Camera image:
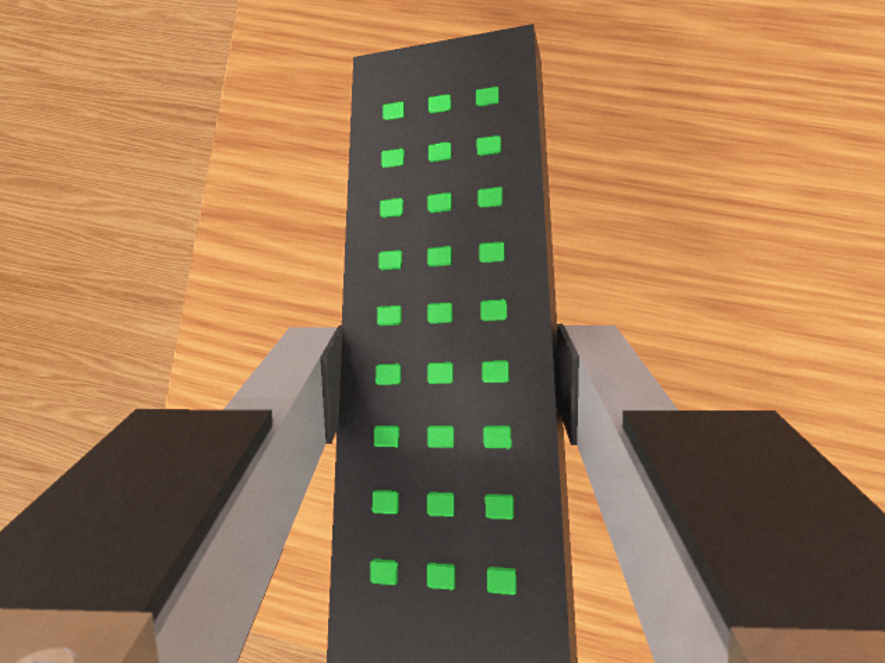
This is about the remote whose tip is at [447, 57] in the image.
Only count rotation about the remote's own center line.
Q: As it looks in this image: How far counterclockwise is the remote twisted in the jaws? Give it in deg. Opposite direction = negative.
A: 13
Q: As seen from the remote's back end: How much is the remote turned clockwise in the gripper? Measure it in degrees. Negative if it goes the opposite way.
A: -13
